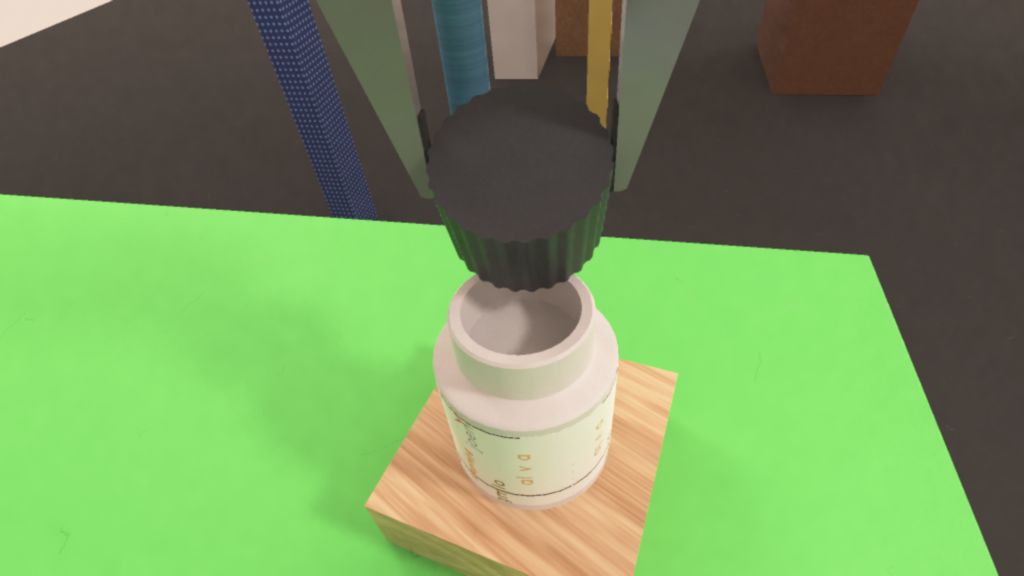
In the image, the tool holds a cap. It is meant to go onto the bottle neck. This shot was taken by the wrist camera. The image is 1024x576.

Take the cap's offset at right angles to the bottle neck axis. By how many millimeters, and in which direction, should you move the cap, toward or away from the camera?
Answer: 25.7 mm toward the camera
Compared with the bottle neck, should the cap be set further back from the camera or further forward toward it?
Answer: Further forward
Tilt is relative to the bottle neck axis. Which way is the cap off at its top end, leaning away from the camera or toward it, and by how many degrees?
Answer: Toward the camera, 24.5°
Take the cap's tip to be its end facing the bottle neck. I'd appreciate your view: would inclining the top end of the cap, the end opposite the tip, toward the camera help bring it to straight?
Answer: No
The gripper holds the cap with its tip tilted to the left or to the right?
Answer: The tip is tilted to the right.
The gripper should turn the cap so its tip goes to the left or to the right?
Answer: So the tip goes to the left.
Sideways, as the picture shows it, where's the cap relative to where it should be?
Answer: Too far right
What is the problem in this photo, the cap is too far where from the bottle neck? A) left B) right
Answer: B
